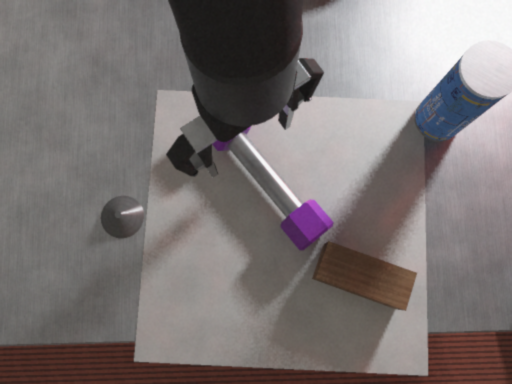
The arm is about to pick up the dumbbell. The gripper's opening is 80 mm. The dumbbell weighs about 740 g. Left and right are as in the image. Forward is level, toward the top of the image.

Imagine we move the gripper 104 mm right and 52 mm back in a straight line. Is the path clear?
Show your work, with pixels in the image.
Path of the gripper's tip: (248, 147) to (354, 198)
Height above the table: 59 mm to 59 mm
Nothing is in the way.
Answer: Yes.
